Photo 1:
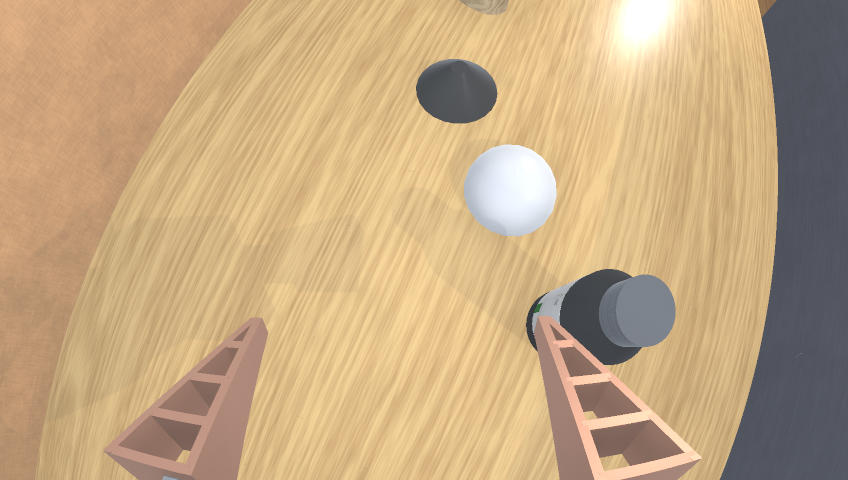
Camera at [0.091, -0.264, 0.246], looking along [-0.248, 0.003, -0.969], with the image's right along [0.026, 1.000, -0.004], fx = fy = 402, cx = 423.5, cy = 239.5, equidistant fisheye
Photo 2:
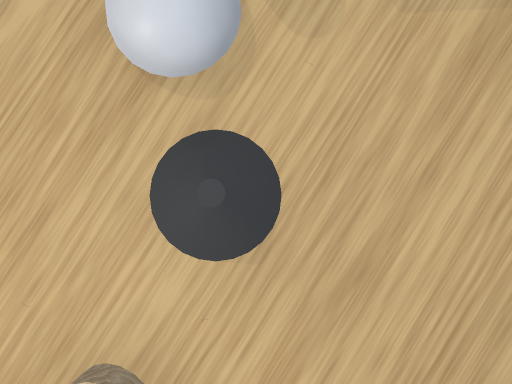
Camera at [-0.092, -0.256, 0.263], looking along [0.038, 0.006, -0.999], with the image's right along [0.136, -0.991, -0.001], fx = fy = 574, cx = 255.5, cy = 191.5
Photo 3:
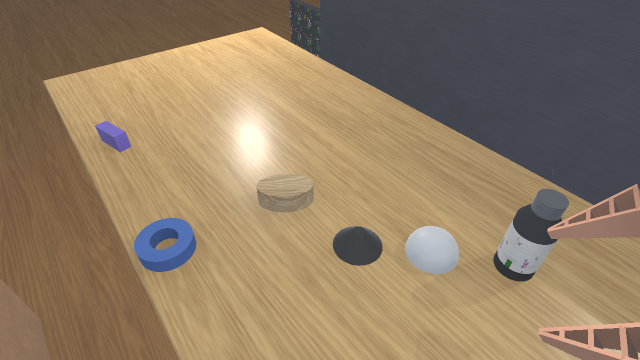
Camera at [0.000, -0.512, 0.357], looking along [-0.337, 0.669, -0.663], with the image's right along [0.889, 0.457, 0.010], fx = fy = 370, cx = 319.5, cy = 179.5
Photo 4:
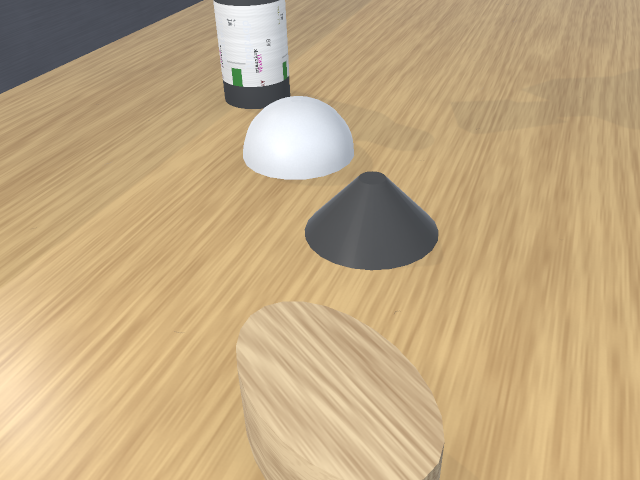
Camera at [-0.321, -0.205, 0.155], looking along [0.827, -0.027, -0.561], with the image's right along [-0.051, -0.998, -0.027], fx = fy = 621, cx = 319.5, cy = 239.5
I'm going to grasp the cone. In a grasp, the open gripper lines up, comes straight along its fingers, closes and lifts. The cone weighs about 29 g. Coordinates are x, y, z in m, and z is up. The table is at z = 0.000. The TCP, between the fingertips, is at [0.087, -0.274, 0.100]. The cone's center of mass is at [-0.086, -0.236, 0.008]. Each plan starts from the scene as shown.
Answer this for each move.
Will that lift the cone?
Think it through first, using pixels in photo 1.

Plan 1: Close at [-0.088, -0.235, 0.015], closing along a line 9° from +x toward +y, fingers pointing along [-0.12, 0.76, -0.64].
Open fingertips: [445, 26] and [476, 136]
Their height above the table: 0.015 m
Way in: clear.
The fingers overlap it by 0.014 m from their tips.
They meet a corner or a slope.
That's too steep for friction to hold.
Answer: No

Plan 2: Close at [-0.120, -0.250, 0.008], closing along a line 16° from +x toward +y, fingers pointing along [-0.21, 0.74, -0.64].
Open fingertips: [417, 7] and [459, 100]
Their height above the table: 0.008 m
Way in: a finger hits the cone at [446, 101].
Answer: No
